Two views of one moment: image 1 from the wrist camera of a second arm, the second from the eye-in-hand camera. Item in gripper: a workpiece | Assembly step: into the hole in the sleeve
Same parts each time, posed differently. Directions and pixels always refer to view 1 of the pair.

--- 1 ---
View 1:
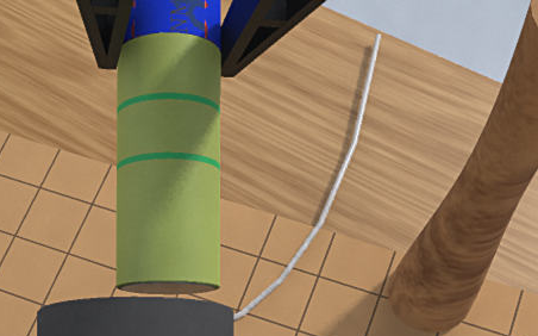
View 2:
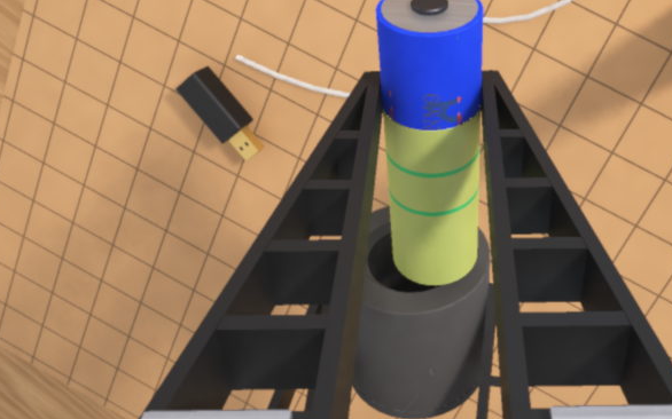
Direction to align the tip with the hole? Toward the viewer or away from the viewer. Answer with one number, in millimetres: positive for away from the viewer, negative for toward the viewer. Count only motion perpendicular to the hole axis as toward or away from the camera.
+3.4
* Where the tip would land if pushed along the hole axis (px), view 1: [168, 309]

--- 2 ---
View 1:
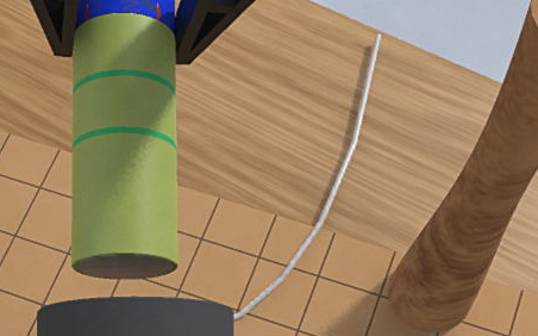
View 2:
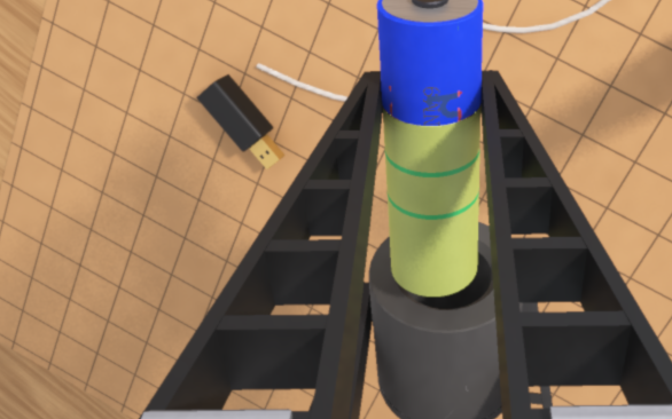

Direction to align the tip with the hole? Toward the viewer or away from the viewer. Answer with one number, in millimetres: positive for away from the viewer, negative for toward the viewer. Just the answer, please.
+6.8
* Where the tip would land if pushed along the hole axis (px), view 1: [124, 307]

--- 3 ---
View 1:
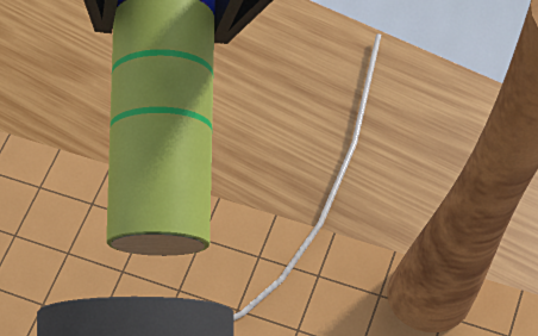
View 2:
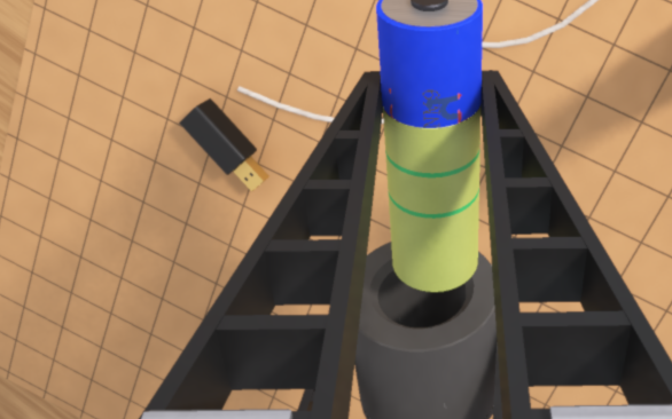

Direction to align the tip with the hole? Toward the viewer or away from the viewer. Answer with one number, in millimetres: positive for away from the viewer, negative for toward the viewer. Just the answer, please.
+3.1
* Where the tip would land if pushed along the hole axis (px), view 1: [158, 309]
